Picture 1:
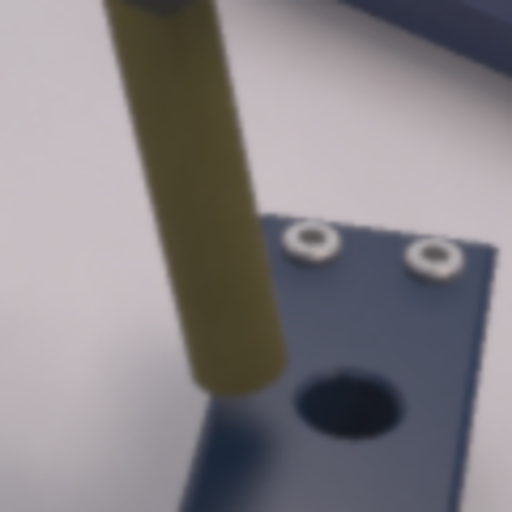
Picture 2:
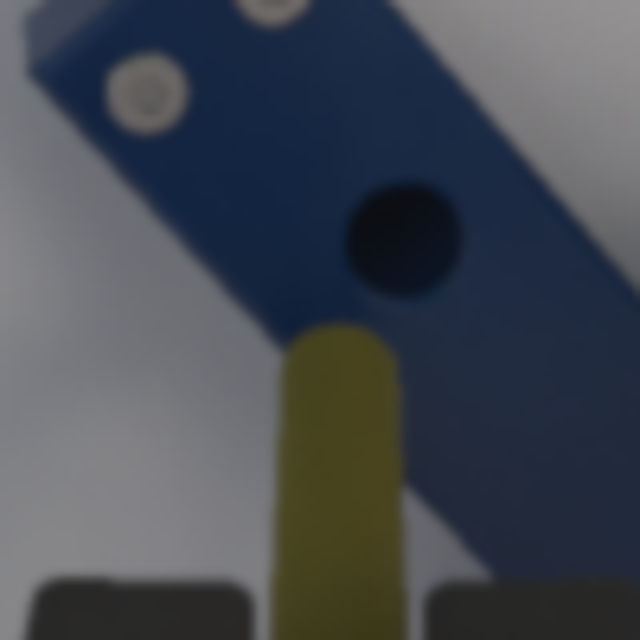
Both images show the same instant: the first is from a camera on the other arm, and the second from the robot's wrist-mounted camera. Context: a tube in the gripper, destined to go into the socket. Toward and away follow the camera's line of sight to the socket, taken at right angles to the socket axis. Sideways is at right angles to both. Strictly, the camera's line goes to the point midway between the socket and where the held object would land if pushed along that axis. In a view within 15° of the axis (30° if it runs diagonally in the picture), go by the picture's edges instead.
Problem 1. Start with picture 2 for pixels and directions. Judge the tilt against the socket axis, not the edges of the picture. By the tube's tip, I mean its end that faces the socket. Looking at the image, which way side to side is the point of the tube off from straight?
Right

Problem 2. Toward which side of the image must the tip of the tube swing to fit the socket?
Left

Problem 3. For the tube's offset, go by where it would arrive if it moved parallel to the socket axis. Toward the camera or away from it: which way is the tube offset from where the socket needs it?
Away

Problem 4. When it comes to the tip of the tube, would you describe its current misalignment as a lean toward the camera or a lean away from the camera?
Toward

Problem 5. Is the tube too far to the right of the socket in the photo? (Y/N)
N

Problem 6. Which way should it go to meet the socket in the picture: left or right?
Right
